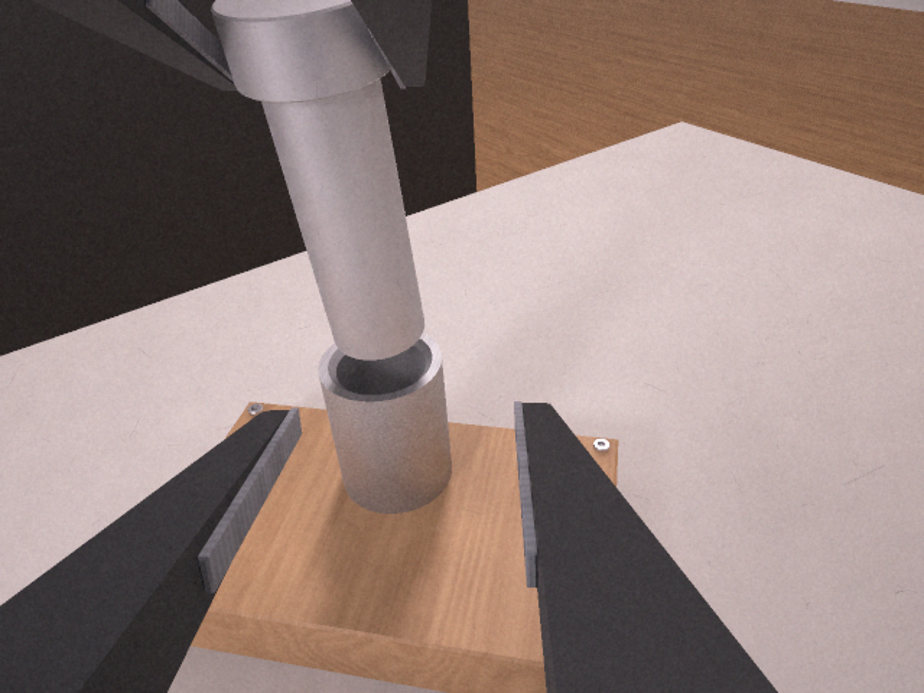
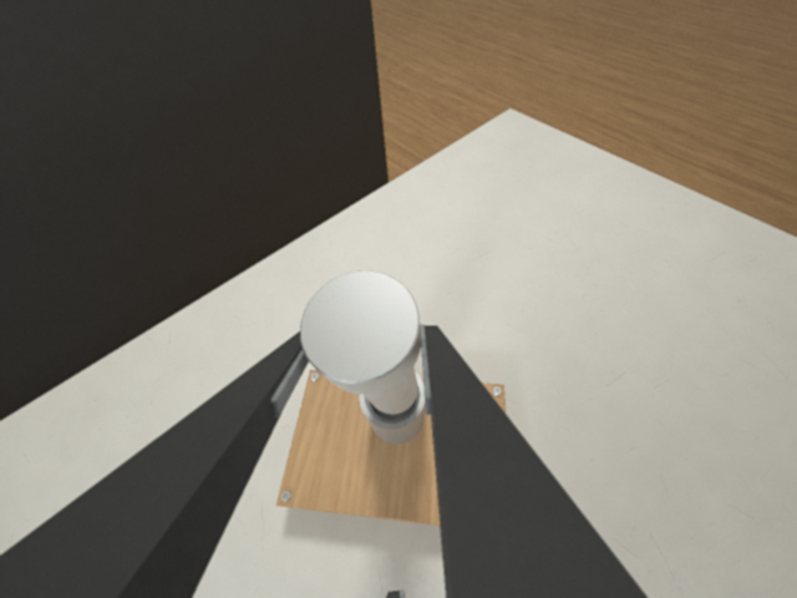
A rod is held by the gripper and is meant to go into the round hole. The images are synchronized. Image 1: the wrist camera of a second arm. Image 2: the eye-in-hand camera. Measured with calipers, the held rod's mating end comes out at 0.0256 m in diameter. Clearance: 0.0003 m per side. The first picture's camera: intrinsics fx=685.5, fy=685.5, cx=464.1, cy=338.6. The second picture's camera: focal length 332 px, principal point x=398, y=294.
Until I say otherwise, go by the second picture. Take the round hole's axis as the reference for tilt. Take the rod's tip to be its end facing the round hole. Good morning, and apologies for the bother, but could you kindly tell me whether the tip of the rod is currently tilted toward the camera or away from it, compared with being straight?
Away
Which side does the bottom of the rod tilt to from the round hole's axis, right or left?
Right
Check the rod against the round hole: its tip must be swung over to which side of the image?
Left
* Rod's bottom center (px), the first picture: x=379, y=328
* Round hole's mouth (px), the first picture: x=380, y=361
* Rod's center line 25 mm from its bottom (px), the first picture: x=361, y=254
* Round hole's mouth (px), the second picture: x=392, y=394
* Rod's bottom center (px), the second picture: x=392, y=387
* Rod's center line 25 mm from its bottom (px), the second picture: x=386, y=375
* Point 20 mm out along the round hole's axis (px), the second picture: x=389, y=382
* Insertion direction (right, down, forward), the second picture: [0.06, 0.55, 0.84]
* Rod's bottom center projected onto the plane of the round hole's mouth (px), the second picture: x=394, y=394
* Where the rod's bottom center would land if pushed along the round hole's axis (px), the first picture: x=384, y=361
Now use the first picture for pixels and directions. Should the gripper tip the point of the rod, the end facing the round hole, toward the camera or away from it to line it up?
Toward the camera
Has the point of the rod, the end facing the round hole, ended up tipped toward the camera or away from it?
Away from it
